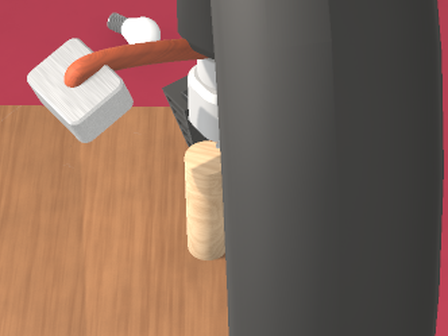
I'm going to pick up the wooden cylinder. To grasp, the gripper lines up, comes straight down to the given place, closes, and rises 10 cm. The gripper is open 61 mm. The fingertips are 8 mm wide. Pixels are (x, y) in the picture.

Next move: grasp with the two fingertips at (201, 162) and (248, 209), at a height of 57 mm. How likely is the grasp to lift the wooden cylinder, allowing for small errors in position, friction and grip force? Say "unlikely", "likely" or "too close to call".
too close to call
